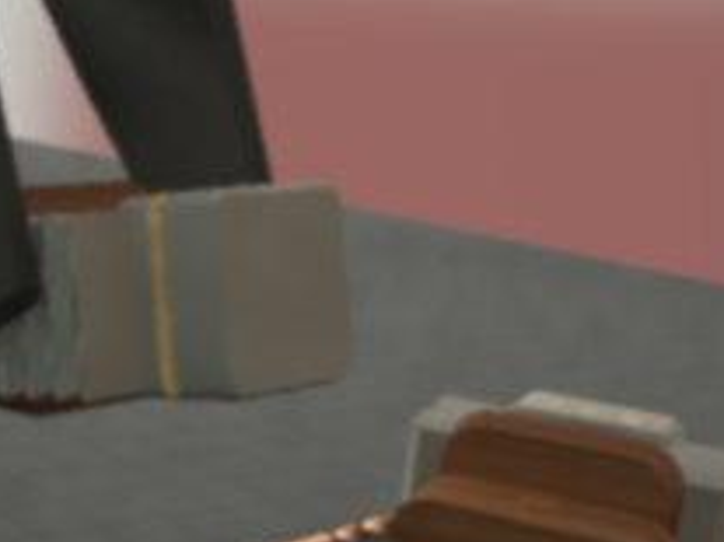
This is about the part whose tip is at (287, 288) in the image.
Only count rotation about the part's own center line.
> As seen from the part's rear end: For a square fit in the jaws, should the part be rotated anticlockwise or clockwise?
Anticlockwise
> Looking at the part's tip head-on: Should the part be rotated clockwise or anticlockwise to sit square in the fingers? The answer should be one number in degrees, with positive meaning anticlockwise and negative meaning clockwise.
-6
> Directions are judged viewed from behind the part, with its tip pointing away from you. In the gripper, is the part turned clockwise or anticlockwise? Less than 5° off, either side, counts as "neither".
Clockwise
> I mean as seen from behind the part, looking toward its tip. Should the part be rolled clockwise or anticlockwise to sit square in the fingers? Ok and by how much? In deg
Anticlockwise, 6°
